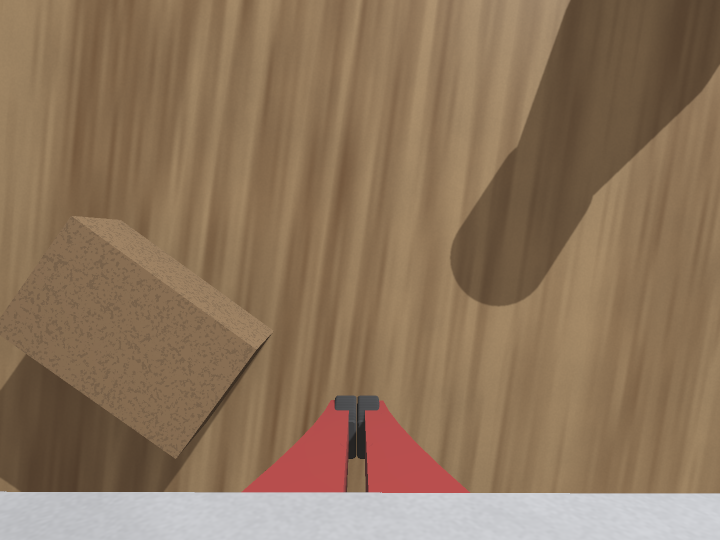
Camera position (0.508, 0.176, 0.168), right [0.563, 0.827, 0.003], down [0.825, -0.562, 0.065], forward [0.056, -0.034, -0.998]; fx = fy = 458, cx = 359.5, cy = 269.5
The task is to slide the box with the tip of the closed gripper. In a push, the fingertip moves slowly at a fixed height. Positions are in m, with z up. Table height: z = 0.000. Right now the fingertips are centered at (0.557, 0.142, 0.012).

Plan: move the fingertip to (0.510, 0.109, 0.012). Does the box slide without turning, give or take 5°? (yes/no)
yes

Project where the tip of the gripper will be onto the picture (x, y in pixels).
(201, 354)

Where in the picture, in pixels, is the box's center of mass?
(146, 330)
